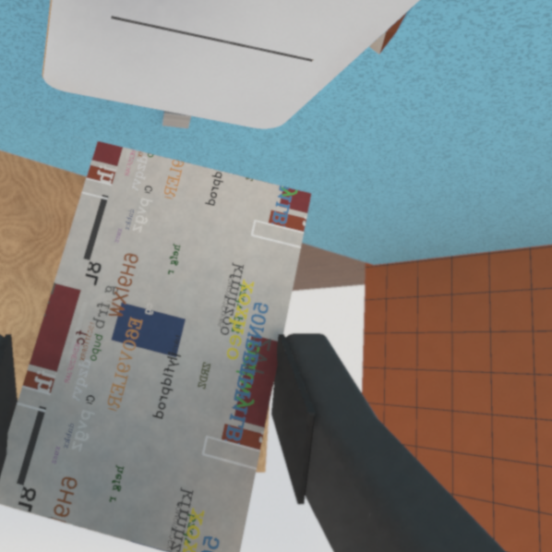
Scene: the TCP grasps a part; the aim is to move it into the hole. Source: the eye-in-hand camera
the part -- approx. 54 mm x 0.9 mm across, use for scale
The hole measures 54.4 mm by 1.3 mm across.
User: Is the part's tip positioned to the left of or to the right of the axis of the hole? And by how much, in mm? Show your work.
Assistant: Tip at [203, 167], hole at [215, 39]
Gap along the axis ≈ 34.4 mm
Pushed straight in, it lands at [214, 42]
Its miss has a component of 0.1 px left
Scale that way ≈ 3.89 px/mm
Offset = 0.1 / 3.89 = 0.0 mm
Answer: 0.0 mm
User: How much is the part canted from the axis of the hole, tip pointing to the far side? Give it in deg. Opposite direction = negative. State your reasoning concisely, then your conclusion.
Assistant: If it were straight, the part would be seen about 70° from end-on
It's seen about 67° from end-on
Its back end leans 70 - 67 = 3° to the near side, so its tip points to the far side
Answer: 3
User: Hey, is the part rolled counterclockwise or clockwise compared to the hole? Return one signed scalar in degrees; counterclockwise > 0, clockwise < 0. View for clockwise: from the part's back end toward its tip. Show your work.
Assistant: Across its tip, its midline runs from [103, 142] to [305, 192]
Matched to the hole, that would run from [104, 133] to [298, 198]
So it's rolled about 12° counterclockwise
Answer: 12
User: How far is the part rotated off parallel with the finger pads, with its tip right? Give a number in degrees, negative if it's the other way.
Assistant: 15
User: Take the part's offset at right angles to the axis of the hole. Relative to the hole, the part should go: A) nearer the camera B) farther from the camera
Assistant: A
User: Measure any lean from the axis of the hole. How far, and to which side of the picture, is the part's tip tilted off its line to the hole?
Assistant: 8° to the right
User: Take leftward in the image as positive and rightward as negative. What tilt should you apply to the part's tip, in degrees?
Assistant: 8°
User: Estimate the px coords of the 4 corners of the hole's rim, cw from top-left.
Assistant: [115, 16], [310, 58], [308, 61], [114, 19]
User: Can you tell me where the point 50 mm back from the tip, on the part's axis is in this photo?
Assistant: [152, 366]
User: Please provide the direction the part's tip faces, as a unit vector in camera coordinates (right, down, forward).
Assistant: [0.25, -0.93, 0.27]
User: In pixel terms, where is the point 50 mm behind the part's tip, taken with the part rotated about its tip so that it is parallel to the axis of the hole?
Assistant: [184, 373]
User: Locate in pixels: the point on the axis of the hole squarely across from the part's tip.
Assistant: [203, 165]
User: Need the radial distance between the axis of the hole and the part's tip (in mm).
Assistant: 1.2 mm
